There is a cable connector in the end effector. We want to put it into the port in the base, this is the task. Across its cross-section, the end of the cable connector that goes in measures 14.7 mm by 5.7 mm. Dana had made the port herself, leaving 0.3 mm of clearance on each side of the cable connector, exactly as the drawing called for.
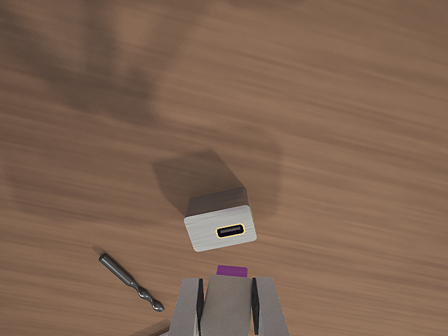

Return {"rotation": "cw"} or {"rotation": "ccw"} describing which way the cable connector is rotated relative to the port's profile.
{"rotation": "cw"}

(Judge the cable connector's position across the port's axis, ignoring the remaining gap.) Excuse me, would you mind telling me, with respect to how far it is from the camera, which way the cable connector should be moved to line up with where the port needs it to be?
Nearer the camera

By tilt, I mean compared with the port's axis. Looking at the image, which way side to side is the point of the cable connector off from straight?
Right

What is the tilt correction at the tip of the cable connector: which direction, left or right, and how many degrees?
Left, 8°

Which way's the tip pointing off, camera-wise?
Toward the camera.
